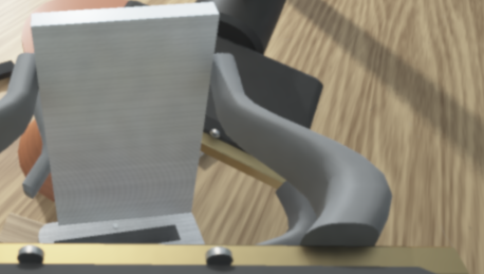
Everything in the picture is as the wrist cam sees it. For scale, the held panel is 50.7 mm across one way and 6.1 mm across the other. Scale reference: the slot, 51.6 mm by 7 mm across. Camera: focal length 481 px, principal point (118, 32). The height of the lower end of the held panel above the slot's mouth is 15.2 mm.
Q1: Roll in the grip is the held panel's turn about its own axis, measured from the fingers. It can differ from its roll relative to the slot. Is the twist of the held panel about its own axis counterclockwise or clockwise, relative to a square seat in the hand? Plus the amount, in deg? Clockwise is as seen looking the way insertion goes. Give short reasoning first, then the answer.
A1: Across its bottom, its midline runs from (58, 218) to (189, 205)
Square in the fingers, that would run from (58, 211) to (190, 212)
So it's rolled about 7° counterclockwise
Answer: counterclockwise, 7°
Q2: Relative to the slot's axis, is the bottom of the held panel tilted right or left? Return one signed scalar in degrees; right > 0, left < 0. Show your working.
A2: Bottom at (124, 212)
50 mm back along its center line: (124, 121)
If it were straight, that would be at (156, 124)
The difference has a component of 30.5 px left
At about 3.11 px/mm, that's 30.5 / 3.11 = 9.8 mm
Its rear end leans asin(9.8 / 50) = 11° that way, so its bottom points right
Answer: 11
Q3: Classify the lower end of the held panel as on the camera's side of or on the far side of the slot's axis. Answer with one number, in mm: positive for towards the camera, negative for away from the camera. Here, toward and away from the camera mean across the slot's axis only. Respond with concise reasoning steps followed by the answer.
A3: Bottom at (124, 212), slot at (119, 240)
Gap along the axis ≈ 15.2 mm
Pushed straight in, it lands at (116, 233)
Its miss has a component of 5.4 px away from the camera
Scale that way ≈ 2.27 px/mm
Offset = 5.4 / 2.27 = 2.4 mm
Answer: -2.4
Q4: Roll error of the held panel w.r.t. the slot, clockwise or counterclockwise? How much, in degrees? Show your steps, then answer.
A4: Across its bottom, its midline runs from (58, 218) to (189, 205)
Matched to the slot, that would run from (59, 228) to (186, 197)
So it's rolled about 9° clockwise
Answer: clockwise, 9°
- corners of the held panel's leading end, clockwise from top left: (58, 211), (187, 199), (191, 213), (58, 226)
